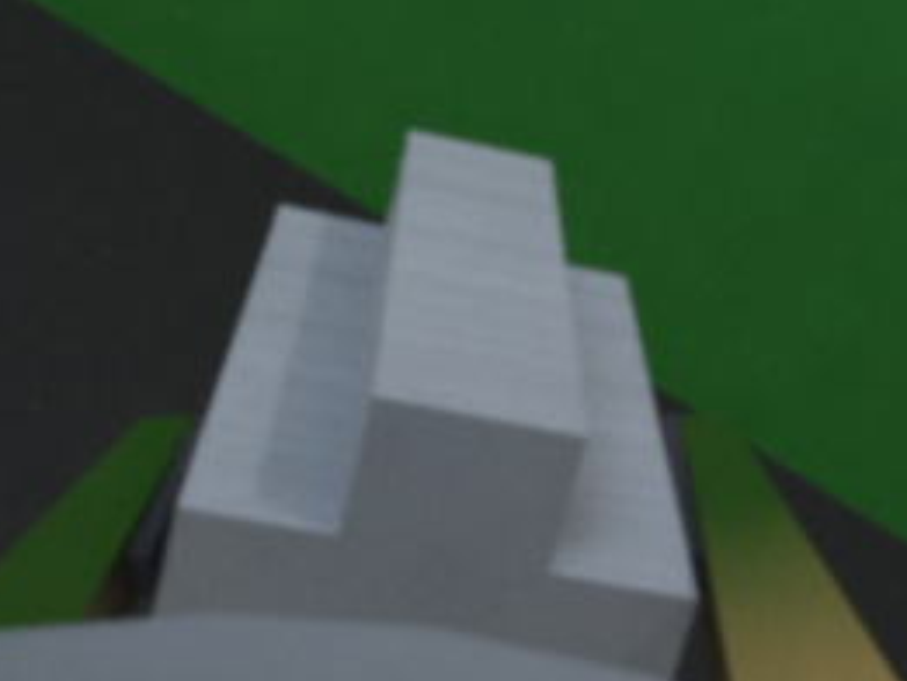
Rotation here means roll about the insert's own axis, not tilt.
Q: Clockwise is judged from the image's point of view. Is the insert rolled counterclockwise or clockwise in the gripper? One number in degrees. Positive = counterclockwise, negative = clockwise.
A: -14.3

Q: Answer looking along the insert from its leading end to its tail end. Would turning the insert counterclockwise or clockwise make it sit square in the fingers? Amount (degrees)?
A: 14.3° clockwise

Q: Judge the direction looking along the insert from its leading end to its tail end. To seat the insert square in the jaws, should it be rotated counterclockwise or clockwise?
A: clockwise

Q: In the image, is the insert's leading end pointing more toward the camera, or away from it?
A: away
